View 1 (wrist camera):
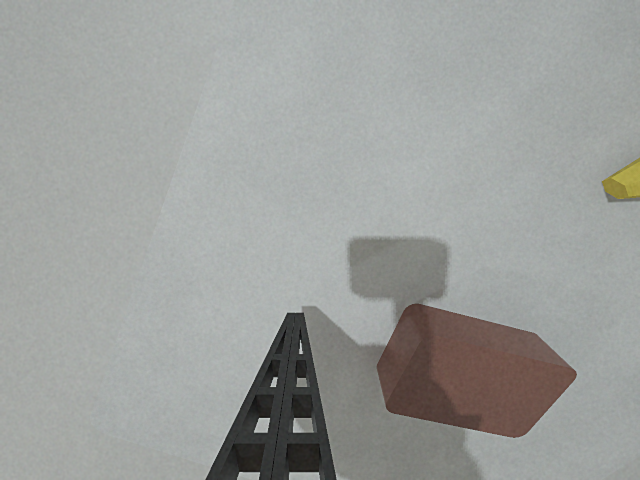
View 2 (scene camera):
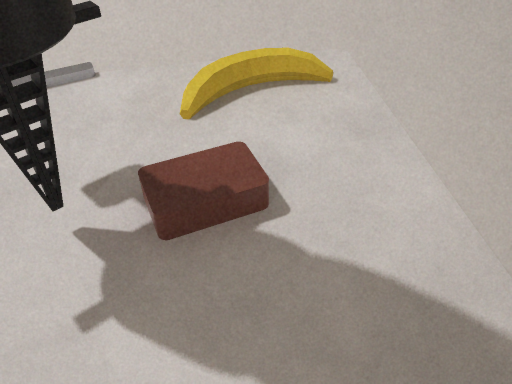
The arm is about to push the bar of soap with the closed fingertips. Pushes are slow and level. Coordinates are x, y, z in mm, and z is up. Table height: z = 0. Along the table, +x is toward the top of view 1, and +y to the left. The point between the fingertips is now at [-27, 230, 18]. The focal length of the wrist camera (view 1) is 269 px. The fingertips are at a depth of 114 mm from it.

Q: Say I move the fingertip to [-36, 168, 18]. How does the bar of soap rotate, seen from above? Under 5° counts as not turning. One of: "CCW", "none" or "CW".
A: CW

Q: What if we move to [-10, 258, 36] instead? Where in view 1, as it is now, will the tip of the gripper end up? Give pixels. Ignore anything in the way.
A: [205, 310]

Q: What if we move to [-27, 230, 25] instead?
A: [294, 329]
